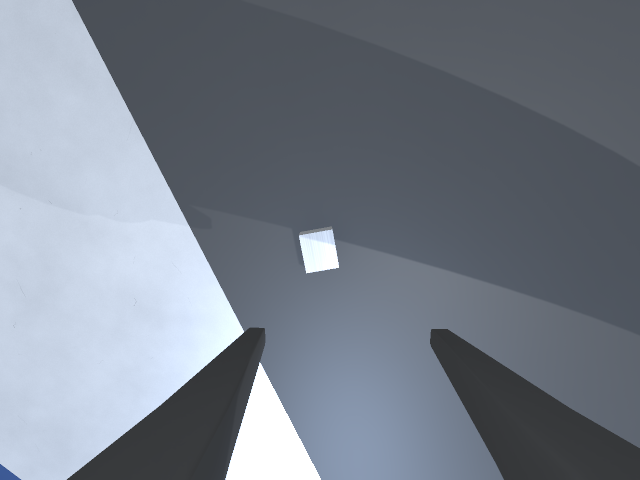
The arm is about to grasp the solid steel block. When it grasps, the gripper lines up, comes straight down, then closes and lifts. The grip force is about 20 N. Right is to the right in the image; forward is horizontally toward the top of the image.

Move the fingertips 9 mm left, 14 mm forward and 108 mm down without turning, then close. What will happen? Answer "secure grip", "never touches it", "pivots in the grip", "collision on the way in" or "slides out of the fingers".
secure grip

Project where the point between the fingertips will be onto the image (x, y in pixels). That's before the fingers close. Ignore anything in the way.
(324, 243)

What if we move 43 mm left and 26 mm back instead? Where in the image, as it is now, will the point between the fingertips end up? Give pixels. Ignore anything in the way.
(239, 394)

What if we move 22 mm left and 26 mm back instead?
(293, 395)

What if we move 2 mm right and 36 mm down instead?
(345, 300)

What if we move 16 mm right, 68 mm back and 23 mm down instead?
(373, 439)

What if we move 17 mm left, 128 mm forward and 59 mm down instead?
(308, 37)

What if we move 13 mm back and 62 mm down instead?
(339, 304)

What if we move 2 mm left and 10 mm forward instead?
(341, 312)
